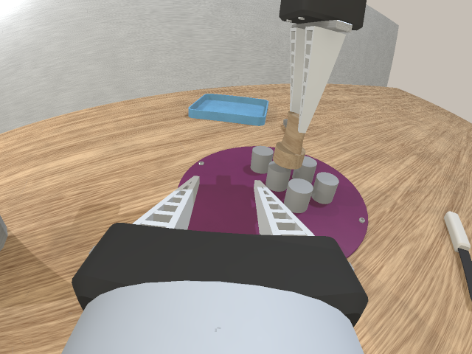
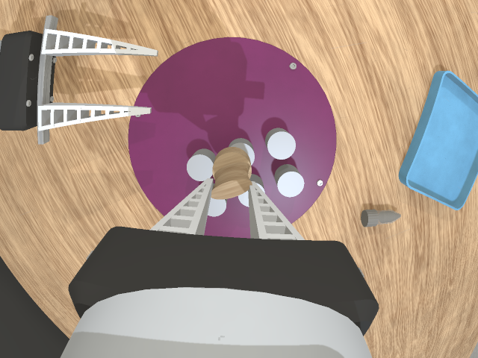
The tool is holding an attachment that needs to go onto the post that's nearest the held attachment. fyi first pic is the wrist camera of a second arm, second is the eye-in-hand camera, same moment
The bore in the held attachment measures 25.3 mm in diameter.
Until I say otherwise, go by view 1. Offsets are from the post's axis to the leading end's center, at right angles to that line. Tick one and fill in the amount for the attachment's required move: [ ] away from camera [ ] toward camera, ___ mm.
Away from camera, 4.2 mm

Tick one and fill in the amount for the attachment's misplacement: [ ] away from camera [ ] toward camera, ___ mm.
Toward camera, 4.2 mm

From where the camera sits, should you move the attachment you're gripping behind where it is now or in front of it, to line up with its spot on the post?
Behind

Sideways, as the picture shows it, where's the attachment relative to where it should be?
Too far right

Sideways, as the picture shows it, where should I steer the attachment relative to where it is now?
Further left

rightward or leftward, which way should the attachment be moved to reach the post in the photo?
leftward

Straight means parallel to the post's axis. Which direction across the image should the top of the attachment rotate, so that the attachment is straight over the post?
Left

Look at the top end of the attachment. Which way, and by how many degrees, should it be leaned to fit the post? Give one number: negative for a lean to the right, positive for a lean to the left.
+3.1°

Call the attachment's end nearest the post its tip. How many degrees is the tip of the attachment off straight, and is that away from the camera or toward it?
2.7°, toward the camera

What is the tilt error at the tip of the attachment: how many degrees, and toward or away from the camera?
2.7° toward the camera
